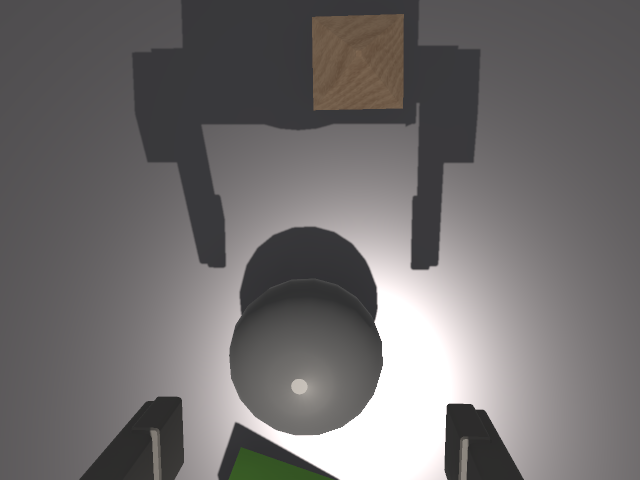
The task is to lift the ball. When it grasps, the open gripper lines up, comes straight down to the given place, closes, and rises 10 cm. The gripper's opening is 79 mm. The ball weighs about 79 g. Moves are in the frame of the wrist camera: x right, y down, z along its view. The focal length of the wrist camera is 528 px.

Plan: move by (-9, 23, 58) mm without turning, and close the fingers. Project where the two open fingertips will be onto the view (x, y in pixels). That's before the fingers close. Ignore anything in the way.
(197, 436) and (388, 441)

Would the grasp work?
No.

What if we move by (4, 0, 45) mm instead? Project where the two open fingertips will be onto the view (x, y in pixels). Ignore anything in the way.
(223, 388) and (427, 393)
